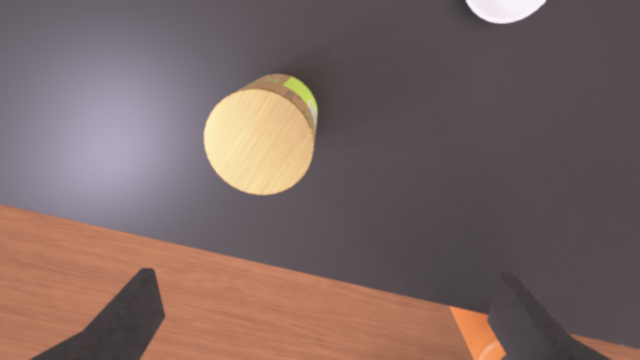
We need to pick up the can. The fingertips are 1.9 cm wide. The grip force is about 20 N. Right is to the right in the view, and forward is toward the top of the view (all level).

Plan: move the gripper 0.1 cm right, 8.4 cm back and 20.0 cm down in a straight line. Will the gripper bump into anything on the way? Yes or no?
No
